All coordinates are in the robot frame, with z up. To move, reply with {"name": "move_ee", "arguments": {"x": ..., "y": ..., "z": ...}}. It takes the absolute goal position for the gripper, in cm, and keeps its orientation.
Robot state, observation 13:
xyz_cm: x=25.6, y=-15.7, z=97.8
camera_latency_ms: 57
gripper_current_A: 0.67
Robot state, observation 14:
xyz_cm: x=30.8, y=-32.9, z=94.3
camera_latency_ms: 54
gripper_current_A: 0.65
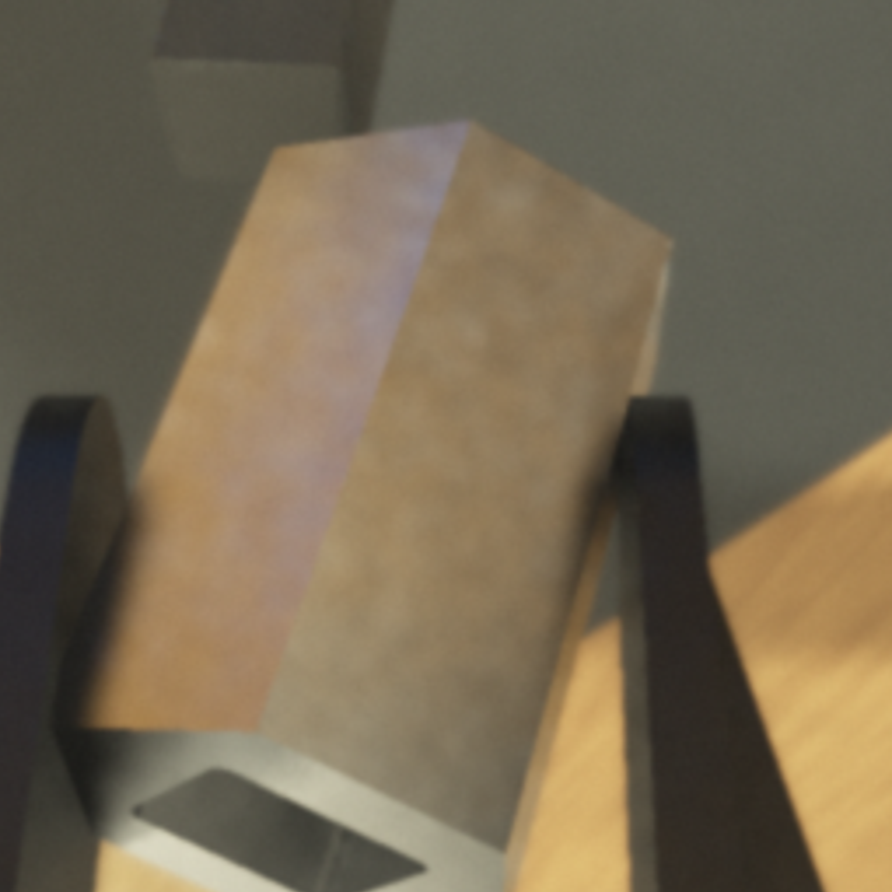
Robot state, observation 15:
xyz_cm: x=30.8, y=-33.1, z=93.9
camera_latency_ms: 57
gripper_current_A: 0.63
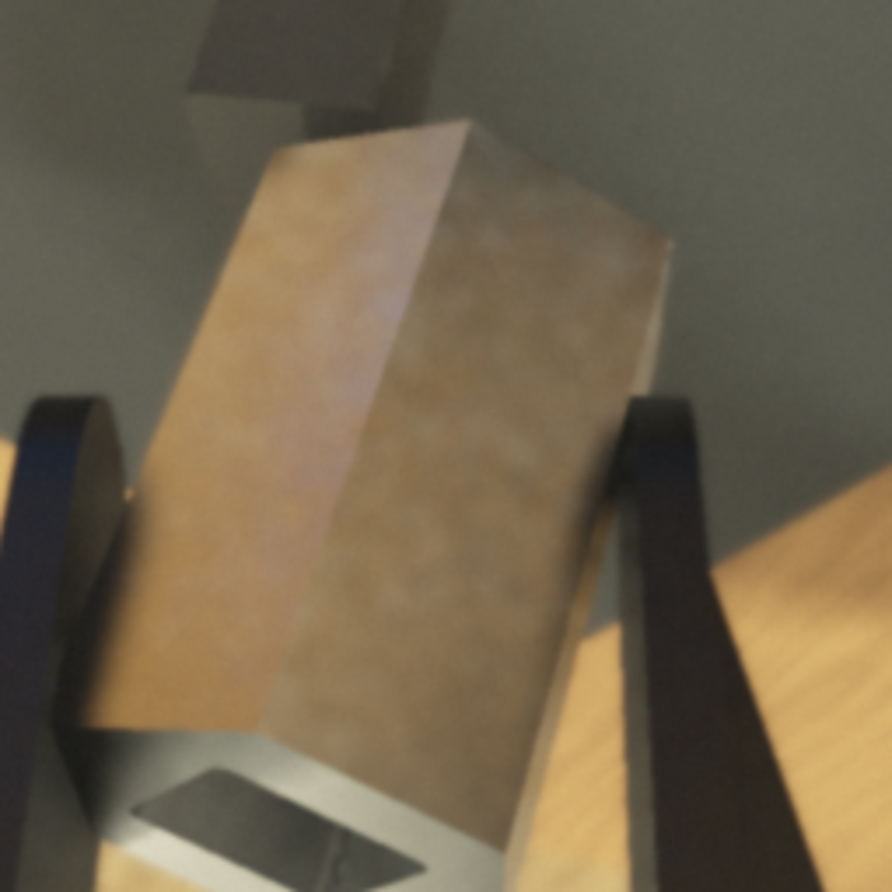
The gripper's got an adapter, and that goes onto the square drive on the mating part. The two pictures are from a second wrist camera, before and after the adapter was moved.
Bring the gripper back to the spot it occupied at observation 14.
{"name": "move_ee", "arguments": {"x": 30.8, "y": -32.9, "z": 94.3}}

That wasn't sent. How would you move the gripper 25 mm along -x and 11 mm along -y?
{"name": "move_ee", "arguments": {"x": 28.3, "y": -34.2, "z": 93.9}}

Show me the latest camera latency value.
57 ms
